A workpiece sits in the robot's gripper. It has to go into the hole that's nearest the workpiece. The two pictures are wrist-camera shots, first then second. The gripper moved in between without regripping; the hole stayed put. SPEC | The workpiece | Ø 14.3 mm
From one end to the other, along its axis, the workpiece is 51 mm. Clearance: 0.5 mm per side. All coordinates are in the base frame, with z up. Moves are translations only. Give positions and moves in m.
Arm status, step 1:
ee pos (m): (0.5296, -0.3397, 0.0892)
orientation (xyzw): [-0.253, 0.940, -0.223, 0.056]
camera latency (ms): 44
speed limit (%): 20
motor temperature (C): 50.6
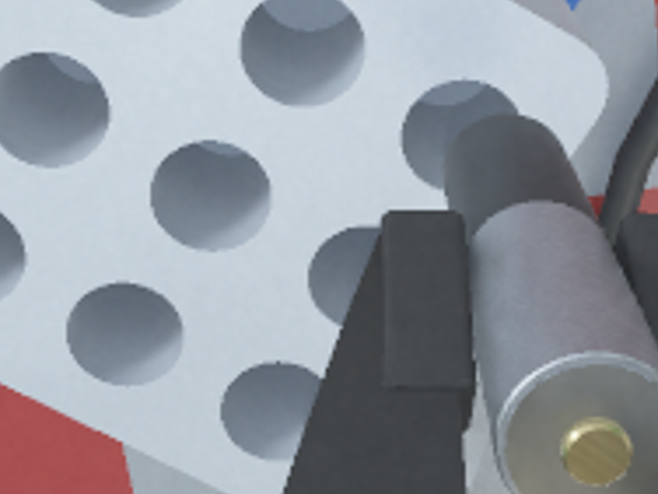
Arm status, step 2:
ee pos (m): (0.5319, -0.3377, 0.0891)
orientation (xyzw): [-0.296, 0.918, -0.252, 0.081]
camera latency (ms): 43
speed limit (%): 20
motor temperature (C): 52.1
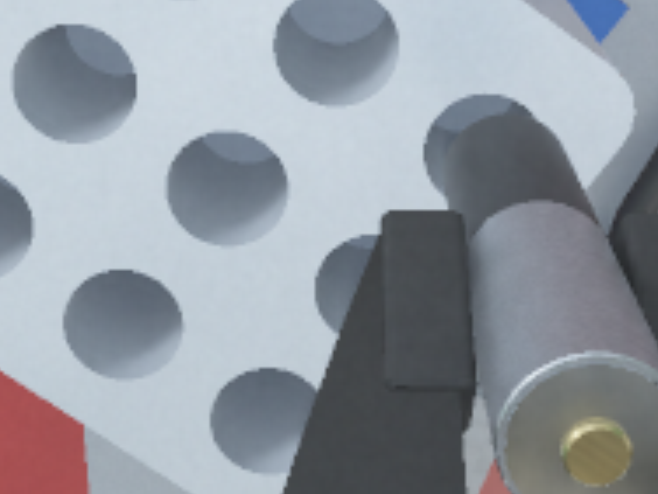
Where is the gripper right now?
(0.5319, -0.3377, 0.0891)
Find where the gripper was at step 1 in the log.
(0.5296, -0.3397, 0.0892)
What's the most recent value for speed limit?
20%
